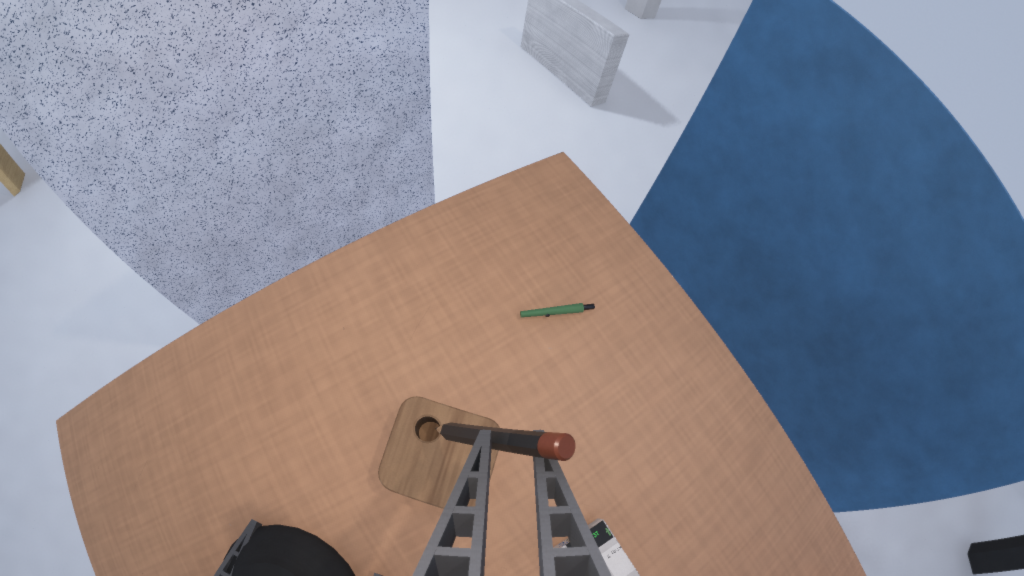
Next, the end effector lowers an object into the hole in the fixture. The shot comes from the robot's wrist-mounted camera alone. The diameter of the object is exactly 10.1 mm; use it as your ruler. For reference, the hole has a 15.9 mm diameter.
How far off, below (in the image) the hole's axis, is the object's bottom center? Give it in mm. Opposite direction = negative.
1.2
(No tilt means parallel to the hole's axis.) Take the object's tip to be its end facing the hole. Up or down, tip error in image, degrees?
Up 9°
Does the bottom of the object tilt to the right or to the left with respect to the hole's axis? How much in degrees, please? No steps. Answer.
Left, 27°
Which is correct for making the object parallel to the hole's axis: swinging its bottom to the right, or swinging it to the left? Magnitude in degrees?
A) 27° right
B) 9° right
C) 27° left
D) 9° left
A
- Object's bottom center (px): [436, 428]
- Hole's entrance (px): [427, 428]
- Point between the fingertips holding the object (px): [511, 438]
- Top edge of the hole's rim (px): [428, 416]
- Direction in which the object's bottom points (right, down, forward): [-0.56, 0.23, 0.80]
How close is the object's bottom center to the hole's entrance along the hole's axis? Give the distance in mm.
Unclear when looking along the axis: about 2 to 29 mm. A side view would help.
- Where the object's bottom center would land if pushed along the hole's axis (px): [437, 431]
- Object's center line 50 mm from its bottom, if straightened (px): [429, 416]
